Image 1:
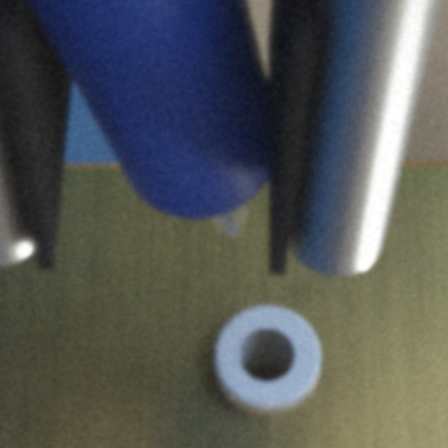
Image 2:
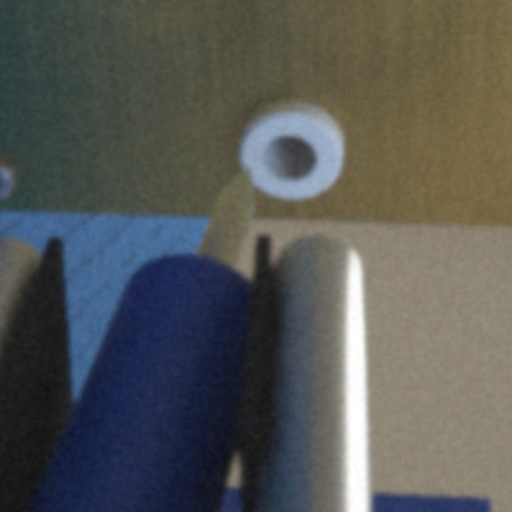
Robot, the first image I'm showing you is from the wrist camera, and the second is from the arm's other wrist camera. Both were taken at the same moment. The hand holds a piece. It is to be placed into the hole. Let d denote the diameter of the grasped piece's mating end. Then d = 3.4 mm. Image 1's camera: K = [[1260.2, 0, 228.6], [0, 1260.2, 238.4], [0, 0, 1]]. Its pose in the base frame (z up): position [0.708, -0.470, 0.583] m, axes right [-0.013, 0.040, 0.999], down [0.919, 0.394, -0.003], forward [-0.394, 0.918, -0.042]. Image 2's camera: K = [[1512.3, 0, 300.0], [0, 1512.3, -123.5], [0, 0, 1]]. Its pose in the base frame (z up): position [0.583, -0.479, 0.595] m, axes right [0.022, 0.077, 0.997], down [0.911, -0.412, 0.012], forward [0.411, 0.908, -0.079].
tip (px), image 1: (236, 236)
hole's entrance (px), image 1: (266, 354)
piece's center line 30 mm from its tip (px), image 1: (173, 76)
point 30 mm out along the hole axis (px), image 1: (262, 230)
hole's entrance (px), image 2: (289, 158)
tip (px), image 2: (248, 169)
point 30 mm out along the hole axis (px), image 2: (259, 370)
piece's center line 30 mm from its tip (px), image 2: (160, 416)
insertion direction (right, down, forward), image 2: [0.08, -0.41, 0.91]
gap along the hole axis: 12.3 mm
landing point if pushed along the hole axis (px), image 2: (261, 96)
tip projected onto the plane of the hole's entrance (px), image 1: (240, 285)

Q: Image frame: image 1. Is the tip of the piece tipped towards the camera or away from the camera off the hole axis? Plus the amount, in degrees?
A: away, 1.3°

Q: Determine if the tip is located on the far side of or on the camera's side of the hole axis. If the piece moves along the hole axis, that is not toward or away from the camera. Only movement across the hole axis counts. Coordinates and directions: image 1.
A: far side

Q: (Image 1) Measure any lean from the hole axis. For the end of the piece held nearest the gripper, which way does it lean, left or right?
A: left

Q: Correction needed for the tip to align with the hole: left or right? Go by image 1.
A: right

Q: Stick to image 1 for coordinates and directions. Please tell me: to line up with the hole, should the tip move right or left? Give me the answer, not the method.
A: right
